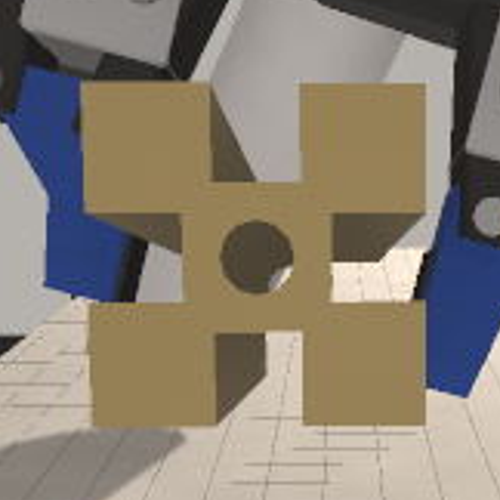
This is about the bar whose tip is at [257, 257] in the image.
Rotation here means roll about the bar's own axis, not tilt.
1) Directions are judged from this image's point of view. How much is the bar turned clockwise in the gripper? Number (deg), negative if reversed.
-15
